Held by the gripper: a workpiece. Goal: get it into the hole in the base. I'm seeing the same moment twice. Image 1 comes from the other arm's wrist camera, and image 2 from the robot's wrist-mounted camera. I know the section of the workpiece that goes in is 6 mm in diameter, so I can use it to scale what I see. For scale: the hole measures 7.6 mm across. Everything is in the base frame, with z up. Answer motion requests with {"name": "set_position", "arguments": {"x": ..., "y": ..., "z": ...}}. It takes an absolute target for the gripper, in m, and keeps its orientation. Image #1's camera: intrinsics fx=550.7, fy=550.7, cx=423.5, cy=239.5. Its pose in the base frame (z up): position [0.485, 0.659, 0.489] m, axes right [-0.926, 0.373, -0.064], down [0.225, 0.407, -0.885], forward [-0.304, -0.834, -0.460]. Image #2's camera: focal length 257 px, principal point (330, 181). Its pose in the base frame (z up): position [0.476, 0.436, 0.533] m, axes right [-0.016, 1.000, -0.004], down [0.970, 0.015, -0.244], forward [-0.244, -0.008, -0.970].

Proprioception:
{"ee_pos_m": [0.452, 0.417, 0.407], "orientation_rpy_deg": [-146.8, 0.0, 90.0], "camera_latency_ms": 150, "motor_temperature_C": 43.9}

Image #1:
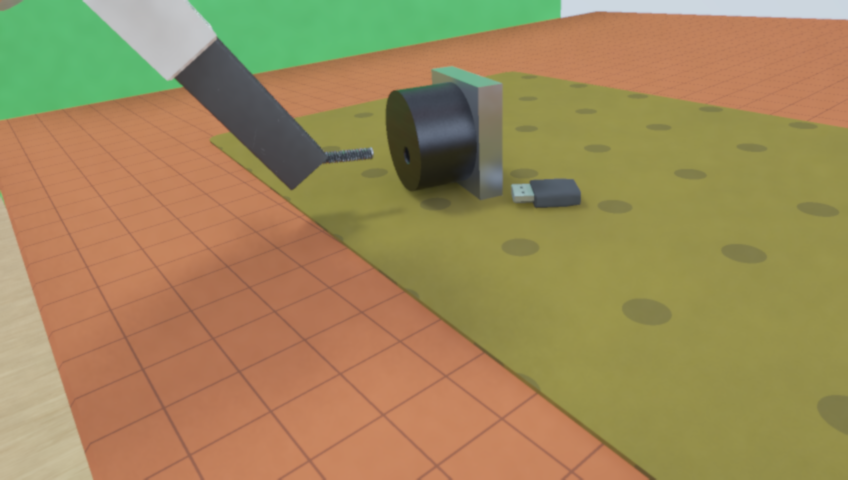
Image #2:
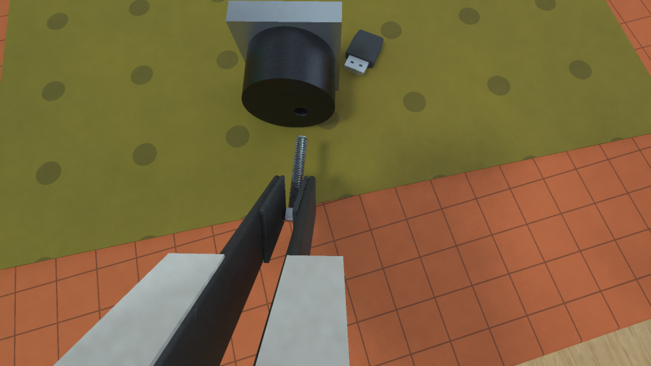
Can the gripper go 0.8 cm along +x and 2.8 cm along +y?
{"name": "set_position", "arguments": {"x": 0.460, "y": 0.445, "z": 0.407}}

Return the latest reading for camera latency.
150 ms
